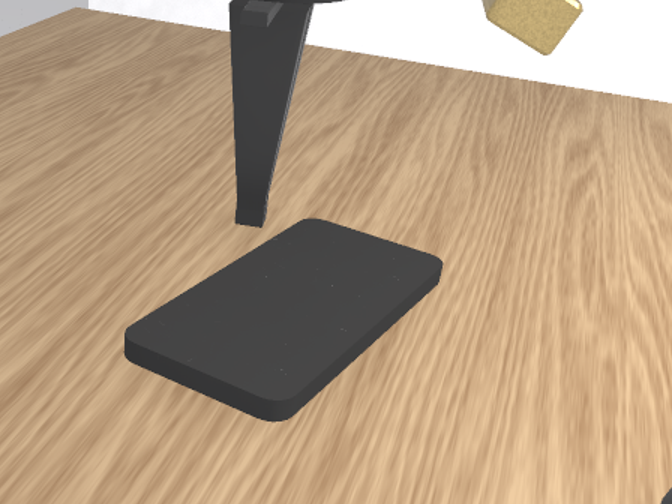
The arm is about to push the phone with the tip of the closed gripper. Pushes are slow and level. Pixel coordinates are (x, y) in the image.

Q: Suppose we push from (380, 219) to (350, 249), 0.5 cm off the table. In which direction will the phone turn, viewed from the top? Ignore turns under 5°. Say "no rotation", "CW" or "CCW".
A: no rotation
